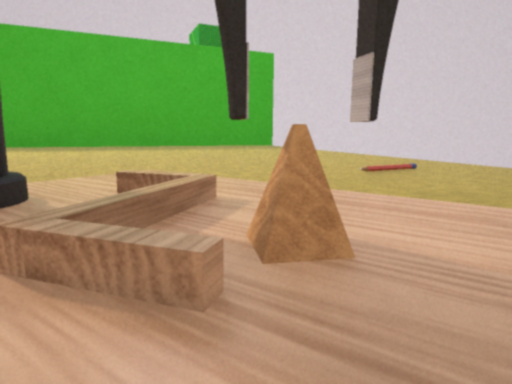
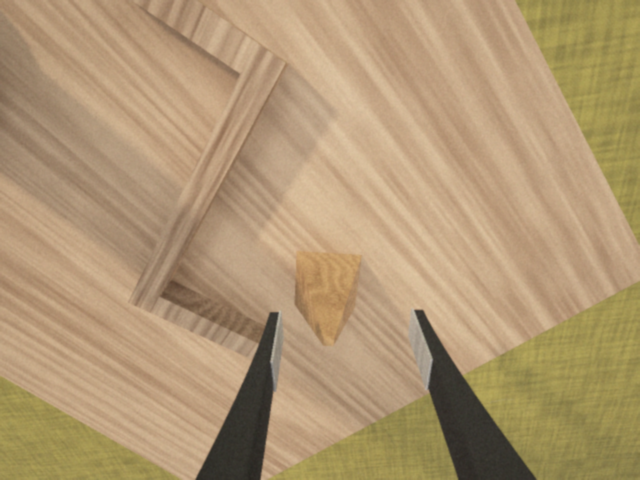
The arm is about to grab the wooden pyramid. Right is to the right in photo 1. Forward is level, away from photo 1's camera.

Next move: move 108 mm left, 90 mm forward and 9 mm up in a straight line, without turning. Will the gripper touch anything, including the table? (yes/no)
no
